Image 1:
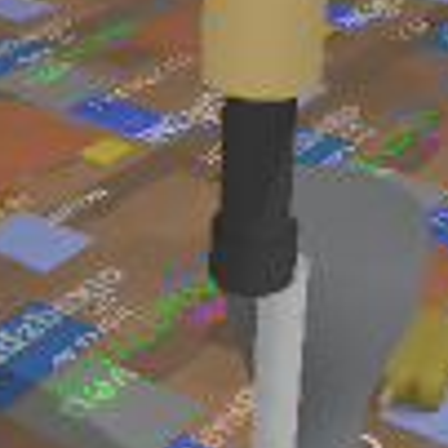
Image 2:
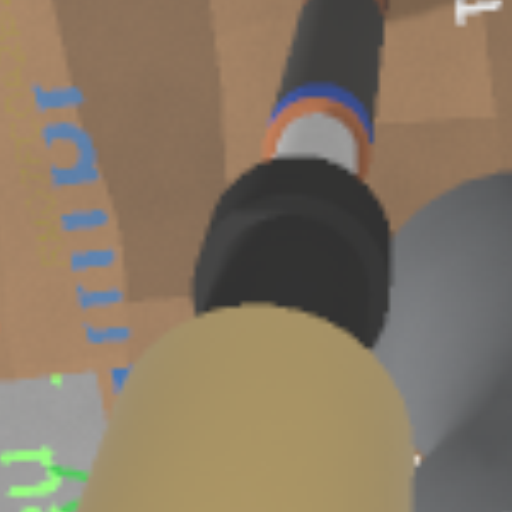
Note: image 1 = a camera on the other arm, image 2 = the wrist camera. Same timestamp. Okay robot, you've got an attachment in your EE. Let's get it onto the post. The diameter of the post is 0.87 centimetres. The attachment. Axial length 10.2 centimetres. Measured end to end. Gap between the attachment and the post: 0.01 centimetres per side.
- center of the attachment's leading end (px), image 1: (252, 273)
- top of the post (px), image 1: (284, 262)
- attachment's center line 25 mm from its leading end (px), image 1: (258, 147)
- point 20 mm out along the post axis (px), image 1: (289, 163)
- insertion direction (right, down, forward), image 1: [-0.06, 0.88, 0.47]
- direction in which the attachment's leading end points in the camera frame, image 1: [-0.06, 0.88, 0.47]
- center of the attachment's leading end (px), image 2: (299, 251)
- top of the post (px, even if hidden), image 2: (282, 335)
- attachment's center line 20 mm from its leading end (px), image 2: (281, 345)
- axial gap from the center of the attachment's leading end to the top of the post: 0.2 mm
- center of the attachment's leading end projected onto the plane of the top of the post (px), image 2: (299, 250)
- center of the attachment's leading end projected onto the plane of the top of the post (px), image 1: (252, 274)
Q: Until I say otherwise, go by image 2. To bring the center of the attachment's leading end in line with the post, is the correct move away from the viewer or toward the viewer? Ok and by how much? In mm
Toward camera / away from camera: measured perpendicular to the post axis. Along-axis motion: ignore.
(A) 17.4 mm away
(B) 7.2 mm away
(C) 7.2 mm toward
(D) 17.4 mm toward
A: B
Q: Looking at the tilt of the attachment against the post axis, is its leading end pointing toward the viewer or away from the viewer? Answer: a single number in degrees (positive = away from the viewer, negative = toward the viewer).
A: 0
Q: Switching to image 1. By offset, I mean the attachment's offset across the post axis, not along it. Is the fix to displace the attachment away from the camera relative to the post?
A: Yes
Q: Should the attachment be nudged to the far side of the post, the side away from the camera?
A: Yes
